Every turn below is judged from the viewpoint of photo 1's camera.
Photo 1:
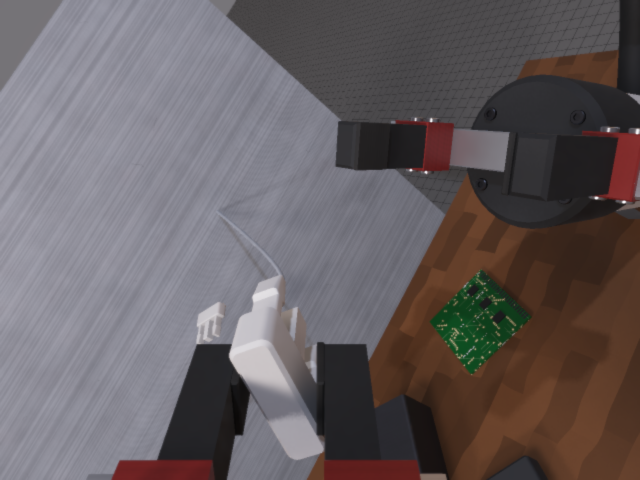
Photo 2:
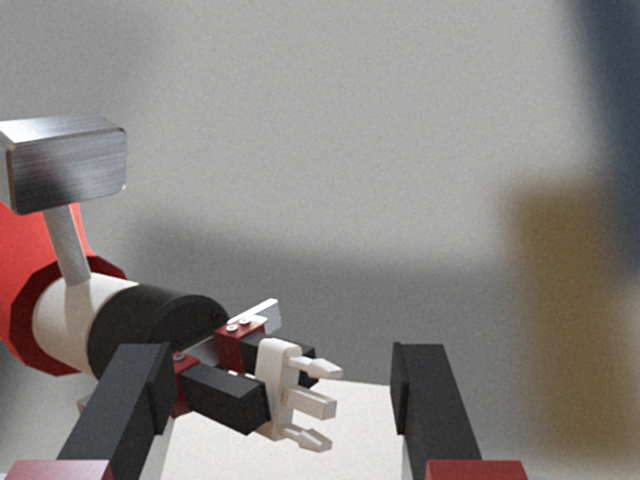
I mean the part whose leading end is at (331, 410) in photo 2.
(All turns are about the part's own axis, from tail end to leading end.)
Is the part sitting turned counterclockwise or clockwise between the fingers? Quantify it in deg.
Counterclockwise, 23°
